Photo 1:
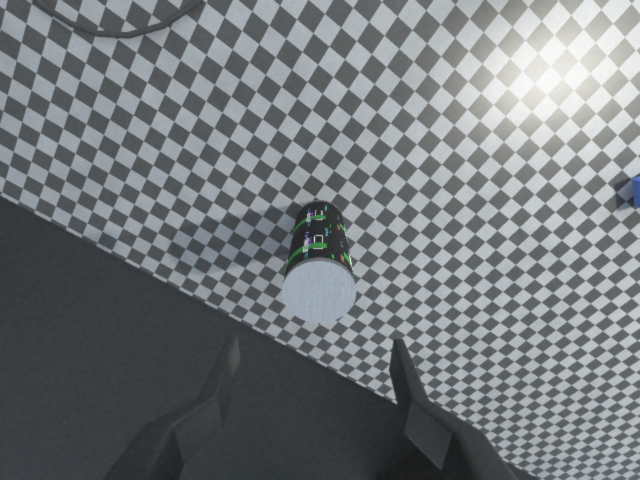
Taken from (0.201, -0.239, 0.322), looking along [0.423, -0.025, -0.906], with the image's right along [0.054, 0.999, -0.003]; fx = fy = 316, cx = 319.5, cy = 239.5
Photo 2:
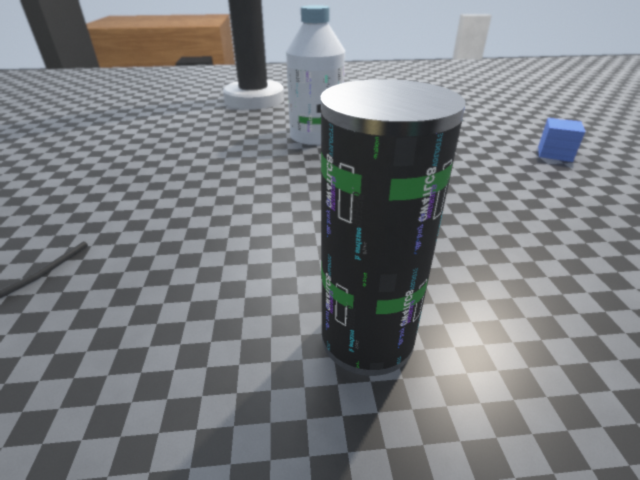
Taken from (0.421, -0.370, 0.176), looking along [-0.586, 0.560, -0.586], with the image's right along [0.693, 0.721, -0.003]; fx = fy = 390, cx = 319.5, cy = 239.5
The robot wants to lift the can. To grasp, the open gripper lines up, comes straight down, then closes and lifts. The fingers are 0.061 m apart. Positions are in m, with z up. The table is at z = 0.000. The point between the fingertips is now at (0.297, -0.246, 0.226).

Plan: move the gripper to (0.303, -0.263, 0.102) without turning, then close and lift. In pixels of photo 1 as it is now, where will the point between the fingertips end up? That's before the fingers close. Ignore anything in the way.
(296, 239)

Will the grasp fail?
Yes.

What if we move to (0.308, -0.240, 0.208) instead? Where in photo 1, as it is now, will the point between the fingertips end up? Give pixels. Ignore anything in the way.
(330, 342)

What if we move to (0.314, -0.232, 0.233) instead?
(352, 397)

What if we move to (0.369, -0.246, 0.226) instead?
(324, 462)
